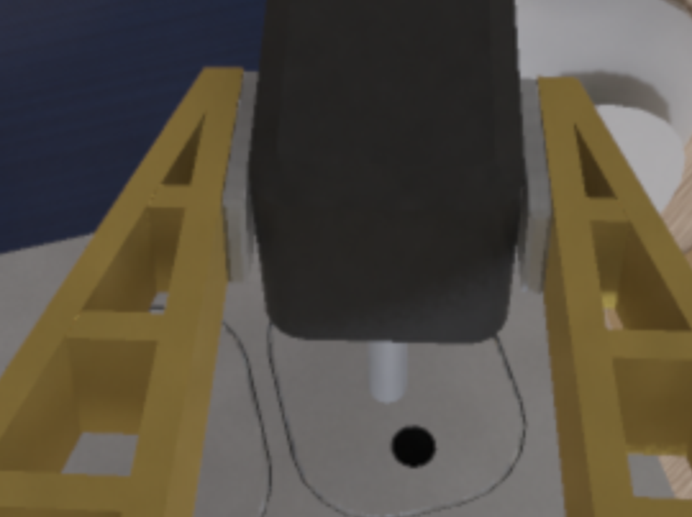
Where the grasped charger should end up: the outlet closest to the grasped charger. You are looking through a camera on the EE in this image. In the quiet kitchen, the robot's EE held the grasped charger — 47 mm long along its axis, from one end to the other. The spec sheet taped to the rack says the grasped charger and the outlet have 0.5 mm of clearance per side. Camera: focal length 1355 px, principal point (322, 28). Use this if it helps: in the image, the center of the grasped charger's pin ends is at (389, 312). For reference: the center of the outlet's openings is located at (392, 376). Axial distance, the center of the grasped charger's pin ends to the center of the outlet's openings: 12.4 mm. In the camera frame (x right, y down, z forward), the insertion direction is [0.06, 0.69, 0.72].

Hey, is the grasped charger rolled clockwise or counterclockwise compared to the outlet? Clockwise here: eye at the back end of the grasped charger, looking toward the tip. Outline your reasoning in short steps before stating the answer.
Across its tip, its midline runs from (371, 312) to (407, 313)
Matched to the outlet, that would run from (371, 316) to (406, 308)
So it's rolled about 16° clockwise
Answer: Clockwise
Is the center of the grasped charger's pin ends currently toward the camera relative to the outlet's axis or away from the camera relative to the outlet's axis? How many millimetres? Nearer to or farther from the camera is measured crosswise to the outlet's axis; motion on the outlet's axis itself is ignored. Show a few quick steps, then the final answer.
Tip at (389, 312), outlet at (392, 376)
Gap along the axis ≈ 12.4 mm
Pushed straight in, it lands at (391, 366)
Its miss has a component of 9.9 px away from the camera
Scale that way ≈ 7.29 px/mm
Offset = 9.9 / 7.29 = 1.4 mm
Answer: Away, 1.4 mm
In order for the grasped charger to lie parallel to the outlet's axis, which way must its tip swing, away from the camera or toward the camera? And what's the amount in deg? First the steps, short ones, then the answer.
Tip at (389, 312)
30 mm back along its center line: (388, 157)
If it were straight, that would be at (383, 153)
The difference has a component of 4.2 px toward the camera
At about 7.83 px/mm, that's 4.2 / 7.83 = 0.5 mm
Its back end leans asin(0.5 / 30) = 1° that way, so its tip points away from the camera
Answer: Toward, 1 degree
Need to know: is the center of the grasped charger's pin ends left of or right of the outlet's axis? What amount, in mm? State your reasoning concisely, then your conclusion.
Tip at (389, 312), outlet at (392, 376)
Gap along the axis ≈ 12.4 mm
Pushed straight in, it lands at (391, 366)
Its miss has a component of 0.9 px left
Scale that way ≈ 8.13 px/mm
Offset = 0.9 / 8.13 = 0.1 mm
Answer: Left, 0.1 mm
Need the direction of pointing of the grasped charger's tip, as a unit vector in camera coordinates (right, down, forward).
[0.04, 0.68, 0.74]
